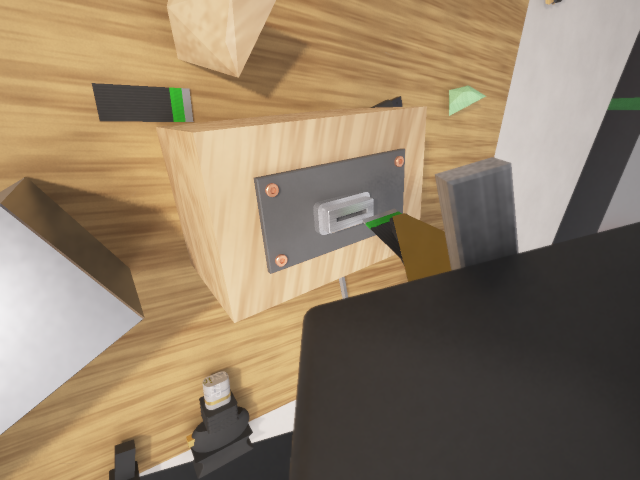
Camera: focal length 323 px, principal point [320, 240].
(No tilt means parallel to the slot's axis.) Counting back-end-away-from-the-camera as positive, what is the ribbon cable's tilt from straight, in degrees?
-16 degrees

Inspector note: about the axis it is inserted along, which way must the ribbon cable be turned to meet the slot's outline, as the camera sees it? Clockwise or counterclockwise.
clockwise

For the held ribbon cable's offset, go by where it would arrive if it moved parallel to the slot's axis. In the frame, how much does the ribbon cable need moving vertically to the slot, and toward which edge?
4.2 mm, toward the bottom edge

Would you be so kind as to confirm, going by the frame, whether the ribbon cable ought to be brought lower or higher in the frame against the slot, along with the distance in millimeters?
Lower, 4.2 mm

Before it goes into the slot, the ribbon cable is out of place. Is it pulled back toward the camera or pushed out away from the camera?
Pushed out

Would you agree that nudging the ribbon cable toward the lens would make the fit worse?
No

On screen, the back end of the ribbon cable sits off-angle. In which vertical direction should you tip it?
Up
